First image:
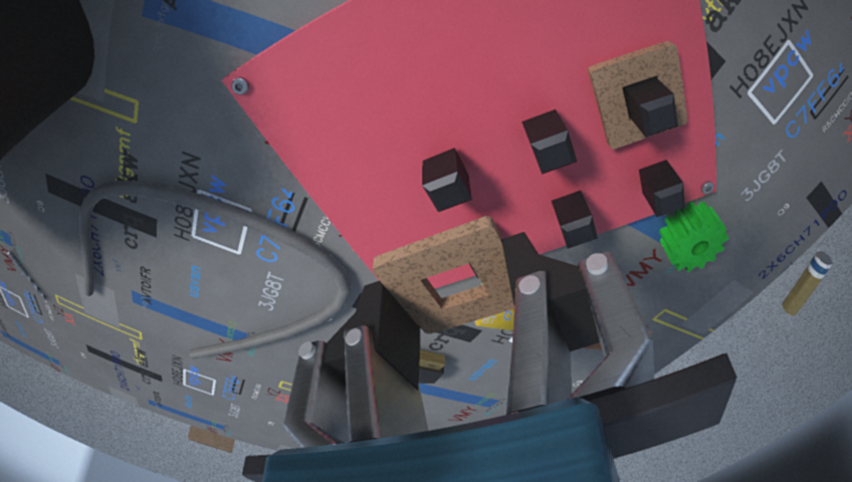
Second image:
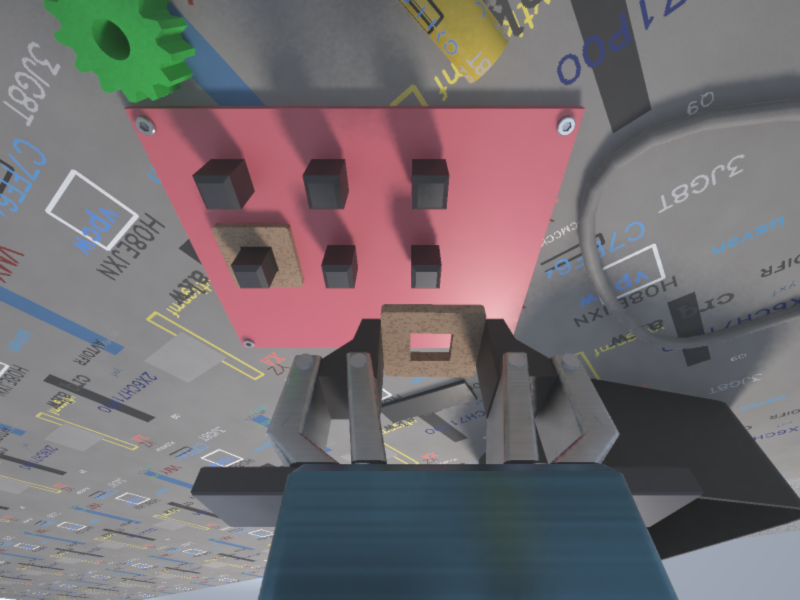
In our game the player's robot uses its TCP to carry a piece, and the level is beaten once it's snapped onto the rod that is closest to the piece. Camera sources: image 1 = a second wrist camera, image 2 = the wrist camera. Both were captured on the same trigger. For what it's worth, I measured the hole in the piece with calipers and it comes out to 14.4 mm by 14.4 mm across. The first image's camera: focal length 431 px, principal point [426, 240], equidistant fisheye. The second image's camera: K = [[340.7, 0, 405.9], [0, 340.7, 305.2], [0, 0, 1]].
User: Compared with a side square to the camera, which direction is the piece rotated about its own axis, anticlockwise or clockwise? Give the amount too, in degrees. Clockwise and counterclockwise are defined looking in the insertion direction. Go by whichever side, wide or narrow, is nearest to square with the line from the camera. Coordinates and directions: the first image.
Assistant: Anticlockwise, 20.0 degrees
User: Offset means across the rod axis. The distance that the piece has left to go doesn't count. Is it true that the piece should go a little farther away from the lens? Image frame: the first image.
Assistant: No
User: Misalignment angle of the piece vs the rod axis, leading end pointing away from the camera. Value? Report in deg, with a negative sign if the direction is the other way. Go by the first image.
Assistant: -0.3
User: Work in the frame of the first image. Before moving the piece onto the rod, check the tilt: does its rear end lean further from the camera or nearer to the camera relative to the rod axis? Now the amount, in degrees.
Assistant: Further, 0.3 degrees
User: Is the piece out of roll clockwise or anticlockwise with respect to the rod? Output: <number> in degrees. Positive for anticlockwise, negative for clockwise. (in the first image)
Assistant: 0.0
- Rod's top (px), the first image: [447, 196]
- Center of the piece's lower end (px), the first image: [454, 276]
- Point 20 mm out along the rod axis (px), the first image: [450, 235]
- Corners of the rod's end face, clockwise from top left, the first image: [429, 191], [454, 181], [465, 201], [441, 210]
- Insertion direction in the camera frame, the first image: [0.00, -0.68, 0.73]
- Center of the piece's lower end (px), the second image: [430, 338]
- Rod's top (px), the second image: [426, 280]
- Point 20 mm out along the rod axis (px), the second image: [428, 311]
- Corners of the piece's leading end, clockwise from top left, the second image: [381, 303], [485, 304], [471, 368], [385, 367]
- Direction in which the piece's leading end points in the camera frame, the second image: [0.01, -0.67, 0.74]
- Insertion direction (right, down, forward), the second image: [0.00, -0.68, 0.73]
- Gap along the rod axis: 0.035 m
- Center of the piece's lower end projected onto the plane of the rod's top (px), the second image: [426, 277]
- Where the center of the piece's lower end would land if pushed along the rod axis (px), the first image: [449, 199]
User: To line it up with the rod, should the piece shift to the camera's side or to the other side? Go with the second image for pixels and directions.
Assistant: the other side
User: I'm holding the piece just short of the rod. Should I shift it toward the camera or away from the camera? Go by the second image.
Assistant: I should shift it away from the camera.
